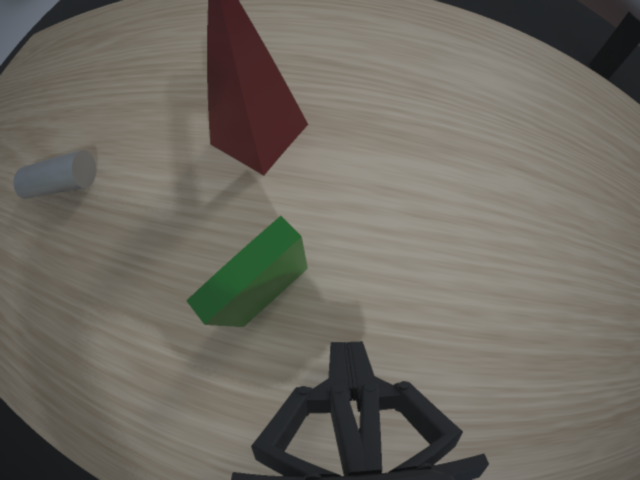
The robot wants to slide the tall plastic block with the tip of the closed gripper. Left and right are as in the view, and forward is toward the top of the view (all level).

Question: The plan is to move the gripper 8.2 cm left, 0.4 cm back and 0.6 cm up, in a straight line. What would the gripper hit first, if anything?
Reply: Nothing
